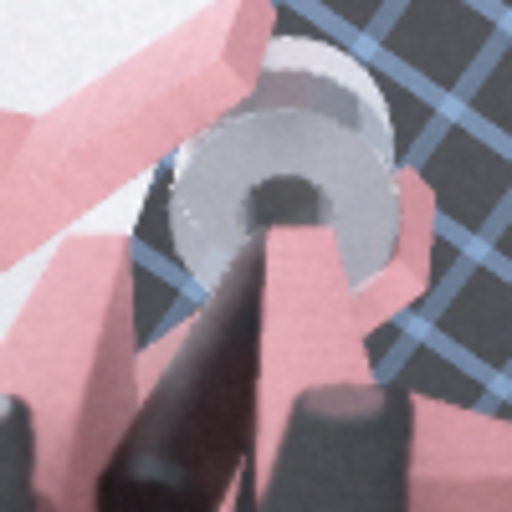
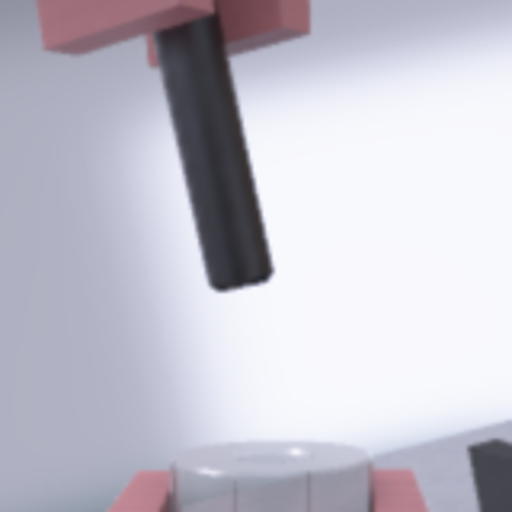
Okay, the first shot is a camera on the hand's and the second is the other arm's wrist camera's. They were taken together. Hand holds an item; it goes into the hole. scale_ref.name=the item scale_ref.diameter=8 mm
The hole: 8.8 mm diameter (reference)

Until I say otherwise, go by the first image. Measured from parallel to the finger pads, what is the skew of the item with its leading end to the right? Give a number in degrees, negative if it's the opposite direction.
8
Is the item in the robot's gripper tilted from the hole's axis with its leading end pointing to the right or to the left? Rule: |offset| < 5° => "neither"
right
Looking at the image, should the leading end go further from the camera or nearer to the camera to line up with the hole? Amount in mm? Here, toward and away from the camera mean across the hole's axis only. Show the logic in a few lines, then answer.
The first image: leading end at (281, 262), hole at (285, 218)
The second image: leading end at (243, 288), hole at (272, 455)
Let g be the gap along the axis, d the offset away from the first image's camera, and s the offset to the right in the first image
s ≈ -0.3 mm
In the first image it looks 4.1 mm out along the axis: 0.39 g + 0.92 d = 4.1
In the second image it looks 19.6 mm out along the axis: 0.99 g - 0.12 d + 0.12 s = 19.6
Solving: g = 19.4 mm, d = -3.8 mm
Final answer: 3.8 mm further
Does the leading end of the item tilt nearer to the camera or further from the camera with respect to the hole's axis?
further
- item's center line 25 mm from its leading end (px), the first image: (235, 350)
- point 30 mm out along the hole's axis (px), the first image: (282, 353)
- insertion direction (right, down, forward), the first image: [-0.04, -0.36, 0.93]
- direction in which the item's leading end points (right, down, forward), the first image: [0.10, -0.22, 0.97]
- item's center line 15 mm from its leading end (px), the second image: (215, 160)
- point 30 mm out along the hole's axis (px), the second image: (267, 195)
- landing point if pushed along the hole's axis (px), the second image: (246, 452)
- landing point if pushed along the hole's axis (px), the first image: (283, 183)
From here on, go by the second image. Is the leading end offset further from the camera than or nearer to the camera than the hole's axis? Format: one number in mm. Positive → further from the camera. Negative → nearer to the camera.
2.5
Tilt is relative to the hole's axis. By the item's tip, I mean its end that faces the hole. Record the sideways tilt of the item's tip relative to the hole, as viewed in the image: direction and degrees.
Right, 11°
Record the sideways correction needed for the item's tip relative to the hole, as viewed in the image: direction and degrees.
Left, 11°
